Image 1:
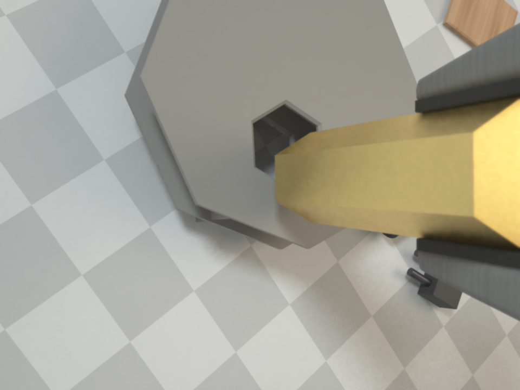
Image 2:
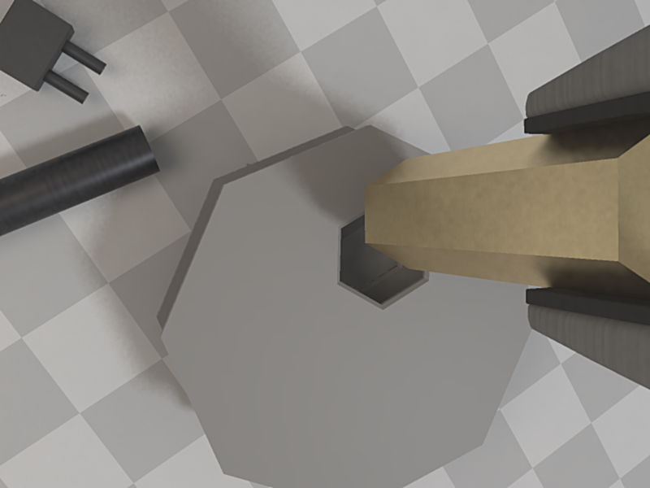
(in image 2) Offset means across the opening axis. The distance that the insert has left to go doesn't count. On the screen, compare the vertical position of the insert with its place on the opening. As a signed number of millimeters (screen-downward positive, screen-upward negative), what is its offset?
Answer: -10.4 mm
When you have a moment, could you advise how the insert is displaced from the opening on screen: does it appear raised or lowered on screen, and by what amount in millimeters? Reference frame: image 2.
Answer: Raised, 10.4 mm
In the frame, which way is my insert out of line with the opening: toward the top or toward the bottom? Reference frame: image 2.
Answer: top
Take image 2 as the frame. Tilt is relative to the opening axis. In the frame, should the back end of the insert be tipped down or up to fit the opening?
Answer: down
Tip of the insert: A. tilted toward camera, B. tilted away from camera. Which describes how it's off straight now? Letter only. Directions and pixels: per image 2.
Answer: A
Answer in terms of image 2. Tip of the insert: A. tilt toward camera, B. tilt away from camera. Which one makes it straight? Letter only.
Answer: B
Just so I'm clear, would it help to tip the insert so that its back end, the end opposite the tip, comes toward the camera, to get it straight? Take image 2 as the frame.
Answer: Yes
